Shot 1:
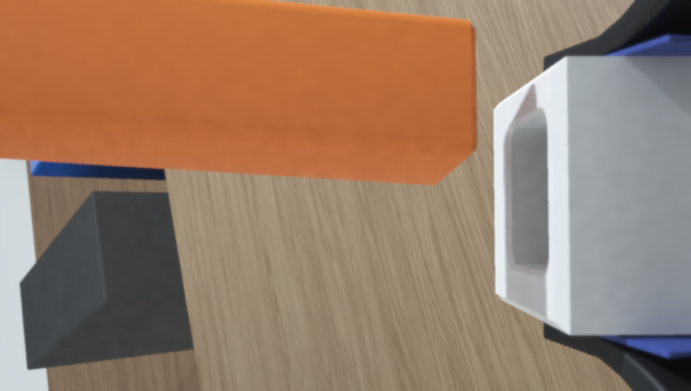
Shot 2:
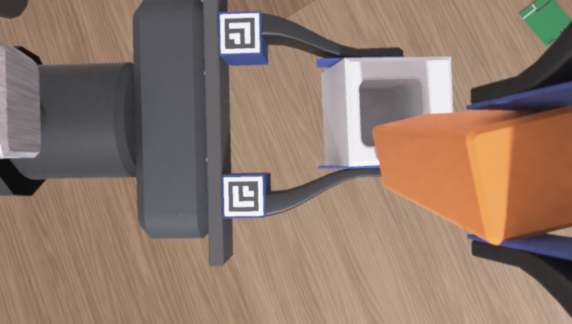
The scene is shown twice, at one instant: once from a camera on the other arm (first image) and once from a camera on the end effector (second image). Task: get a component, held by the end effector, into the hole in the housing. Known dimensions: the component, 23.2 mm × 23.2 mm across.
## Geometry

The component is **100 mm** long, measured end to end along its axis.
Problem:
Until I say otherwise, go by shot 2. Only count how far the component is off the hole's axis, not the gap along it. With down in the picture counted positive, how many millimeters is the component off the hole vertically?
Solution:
15.0 mm
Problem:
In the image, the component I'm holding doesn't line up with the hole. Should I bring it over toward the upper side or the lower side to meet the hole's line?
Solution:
upper
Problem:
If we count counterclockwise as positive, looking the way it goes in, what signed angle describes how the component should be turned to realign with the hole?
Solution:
-11°
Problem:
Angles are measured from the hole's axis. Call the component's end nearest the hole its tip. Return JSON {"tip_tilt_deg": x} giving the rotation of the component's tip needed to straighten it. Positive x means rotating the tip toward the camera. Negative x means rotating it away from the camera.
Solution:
{"tip_tilt_deg": 8}
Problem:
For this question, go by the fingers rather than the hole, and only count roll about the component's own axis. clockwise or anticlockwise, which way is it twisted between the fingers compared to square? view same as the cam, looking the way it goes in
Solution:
anticlockwise
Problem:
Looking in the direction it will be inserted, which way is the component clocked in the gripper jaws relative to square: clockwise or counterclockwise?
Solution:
Counterclockwise
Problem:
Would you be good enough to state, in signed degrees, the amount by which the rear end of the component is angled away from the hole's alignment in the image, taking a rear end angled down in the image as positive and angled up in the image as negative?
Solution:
+3°
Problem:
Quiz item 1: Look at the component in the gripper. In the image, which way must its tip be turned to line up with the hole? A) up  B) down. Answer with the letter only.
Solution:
B
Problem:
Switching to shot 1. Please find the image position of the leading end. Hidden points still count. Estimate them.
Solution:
(456, 107)
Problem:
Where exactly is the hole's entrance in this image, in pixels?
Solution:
(525, 194)
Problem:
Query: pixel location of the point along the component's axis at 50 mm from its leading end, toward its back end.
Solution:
(159, 84)
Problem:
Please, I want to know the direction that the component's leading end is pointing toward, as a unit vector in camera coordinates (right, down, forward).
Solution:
[0.99, 0.06, 0.14]
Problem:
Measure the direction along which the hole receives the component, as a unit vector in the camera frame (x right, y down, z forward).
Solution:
[1.00, -0.01, 0.01]
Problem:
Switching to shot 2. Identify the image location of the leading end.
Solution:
(408, 151)
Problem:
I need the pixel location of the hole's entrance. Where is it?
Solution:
(392, 112)
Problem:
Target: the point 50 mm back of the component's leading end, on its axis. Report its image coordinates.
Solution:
(453, 159)
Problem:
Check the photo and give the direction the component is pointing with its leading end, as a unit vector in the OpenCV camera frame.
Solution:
[-0.04, -0.07, 1.00]
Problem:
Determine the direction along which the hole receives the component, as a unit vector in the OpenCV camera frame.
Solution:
[-0.17, -0.01, 0.99]
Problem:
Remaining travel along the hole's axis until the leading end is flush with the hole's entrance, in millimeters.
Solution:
11.4 mm
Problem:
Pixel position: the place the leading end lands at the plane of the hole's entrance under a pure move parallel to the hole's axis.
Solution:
(397, 151)
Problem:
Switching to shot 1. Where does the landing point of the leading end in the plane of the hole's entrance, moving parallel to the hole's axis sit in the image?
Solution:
(522, 107)
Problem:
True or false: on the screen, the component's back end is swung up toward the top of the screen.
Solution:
True
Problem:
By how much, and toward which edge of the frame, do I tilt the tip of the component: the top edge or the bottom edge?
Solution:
4° toward the top edge
